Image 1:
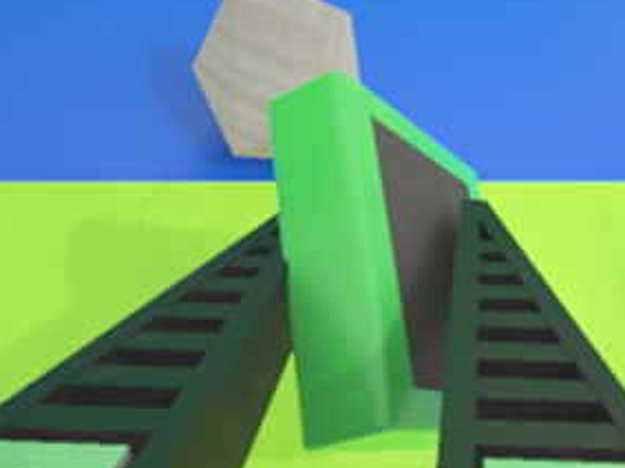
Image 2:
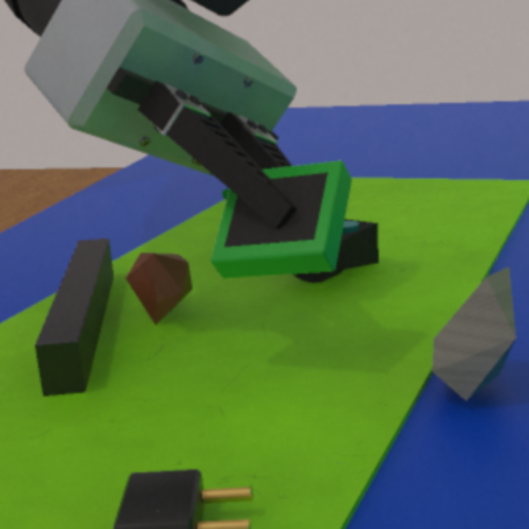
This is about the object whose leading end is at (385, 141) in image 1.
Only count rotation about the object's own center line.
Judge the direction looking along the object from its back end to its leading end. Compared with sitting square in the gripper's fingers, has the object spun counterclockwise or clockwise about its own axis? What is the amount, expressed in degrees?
25° counterclockwise

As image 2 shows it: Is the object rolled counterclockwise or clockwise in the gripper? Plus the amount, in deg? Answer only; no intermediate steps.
25° clockwise

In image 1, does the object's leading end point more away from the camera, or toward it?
away

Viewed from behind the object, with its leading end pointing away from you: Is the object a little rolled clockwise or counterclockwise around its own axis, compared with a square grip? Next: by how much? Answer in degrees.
25° counterclockwise
